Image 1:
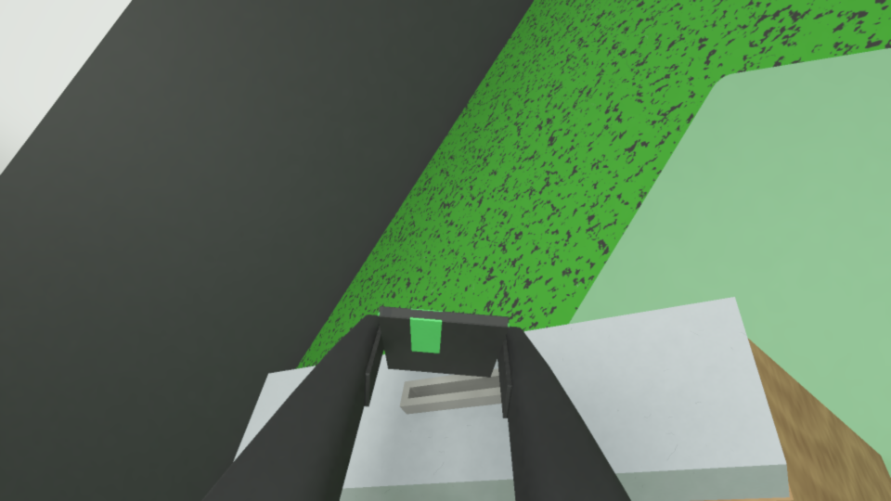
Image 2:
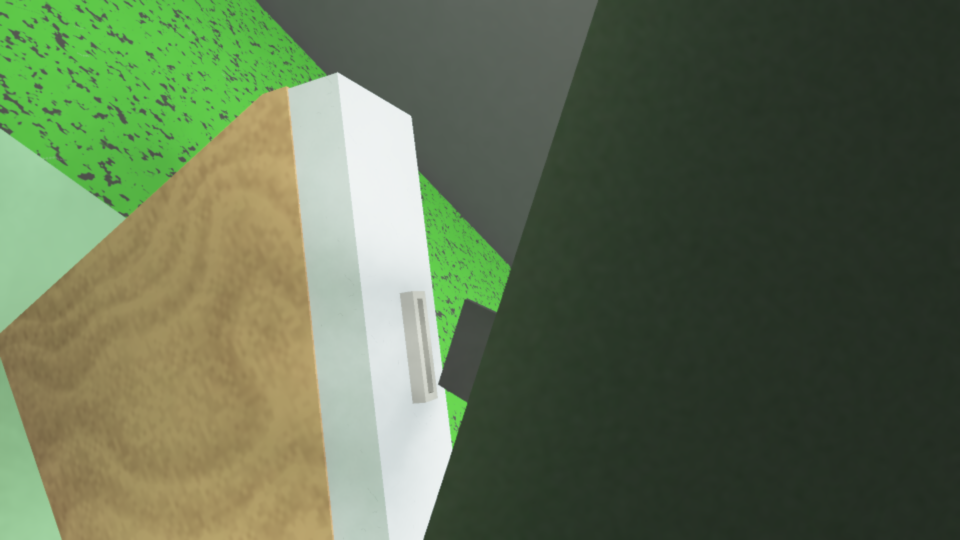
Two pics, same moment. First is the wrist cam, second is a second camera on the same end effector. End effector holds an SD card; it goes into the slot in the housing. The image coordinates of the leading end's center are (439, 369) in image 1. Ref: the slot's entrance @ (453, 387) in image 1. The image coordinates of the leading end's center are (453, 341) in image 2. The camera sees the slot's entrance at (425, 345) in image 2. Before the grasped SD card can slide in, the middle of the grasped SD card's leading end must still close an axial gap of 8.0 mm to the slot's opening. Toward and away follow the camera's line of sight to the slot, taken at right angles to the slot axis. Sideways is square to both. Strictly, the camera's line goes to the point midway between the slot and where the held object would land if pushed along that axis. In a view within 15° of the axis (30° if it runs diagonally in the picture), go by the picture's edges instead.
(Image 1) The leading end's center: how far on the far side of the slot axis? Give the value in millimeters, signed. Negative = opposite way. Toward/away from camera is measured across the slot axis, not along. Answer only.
0

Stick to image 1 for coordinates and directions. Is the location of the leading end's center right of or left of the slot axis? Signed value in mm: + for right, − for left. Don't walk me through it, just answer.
0

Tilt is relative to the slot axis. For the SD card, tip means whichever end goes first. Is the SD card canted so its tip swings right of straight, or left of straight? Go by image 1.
Left

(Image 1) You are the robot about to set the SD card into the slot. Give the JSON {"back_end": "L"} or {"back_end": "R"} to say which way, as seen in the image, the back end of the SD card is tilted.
{"back_end": "R"}

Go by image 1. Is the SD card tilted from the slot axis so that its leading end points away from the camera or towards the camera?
away

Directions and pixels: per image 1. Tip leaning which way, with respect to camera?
Away from the camera.
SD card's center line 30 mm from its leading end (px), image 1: (443, 320)
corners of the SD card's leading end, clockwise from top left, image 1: (389, 360), (490, 369), (490, 377), (387, 369)
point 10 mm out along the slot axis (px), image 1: (435, 365)
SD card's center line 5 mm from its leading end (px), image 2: (467, 349)
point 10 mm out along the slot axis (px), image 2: (459, 341)
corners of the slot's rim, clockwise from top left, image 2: (417, 298), (422, 298), (433, 391), (428, 393)
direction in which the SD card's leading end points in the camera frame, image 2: [-0.75, -0.33, 0.57]
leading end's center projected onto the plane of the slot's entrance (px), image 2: (425, 345)
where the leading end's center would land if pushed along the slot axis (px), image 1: (453, 386)

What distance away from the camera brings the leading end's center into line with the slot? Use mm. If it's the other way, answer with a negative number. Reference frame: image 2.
0

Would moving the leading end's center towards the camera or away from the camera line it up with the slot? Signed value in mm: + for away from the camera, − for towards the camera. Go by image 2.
0
